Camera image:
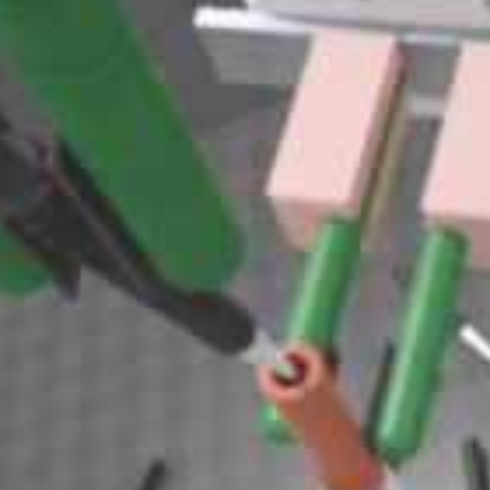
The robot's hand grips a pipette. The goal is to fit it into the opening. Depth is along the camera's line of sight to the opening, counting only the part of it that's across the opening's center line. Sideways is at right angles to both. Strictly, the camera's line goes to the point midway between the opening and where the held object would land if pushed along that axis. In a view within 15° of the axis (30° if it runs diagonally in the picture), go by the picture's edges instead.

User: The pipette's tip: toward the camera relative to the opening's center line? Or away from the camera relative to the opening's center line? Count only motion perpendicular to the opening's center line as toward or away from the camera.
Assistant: toward
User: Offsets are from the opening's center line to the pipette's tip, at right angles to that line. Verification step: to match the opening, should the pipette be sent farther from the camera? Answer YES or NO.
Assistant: YES
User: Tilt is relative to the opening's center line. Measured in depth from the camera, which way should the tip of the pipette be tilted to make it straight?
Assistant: Toward the camera
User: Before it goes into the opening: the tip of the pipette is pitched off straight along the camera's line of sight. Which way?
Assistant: Away from the lens
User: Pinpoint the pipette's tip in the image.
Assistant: (292, 374)
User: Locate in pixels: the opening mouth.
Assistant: (289, 370)
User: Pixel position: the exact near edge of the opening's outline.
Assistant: (298, 385)
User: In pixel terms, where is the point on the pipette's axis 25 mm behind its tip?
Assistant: (255, 347)
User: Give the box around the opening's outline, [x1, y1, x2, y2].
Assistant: [270, 352, 309, 388]
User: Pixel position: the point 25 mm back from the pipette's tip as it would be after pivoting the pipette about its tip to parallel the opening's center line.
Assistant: (250, 304)
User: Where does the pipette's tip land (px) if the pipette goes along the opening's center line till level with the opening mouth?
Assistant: (294, 376)
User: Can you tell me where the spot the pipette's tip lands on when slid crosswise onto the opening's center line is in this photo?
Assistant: (288, 368)
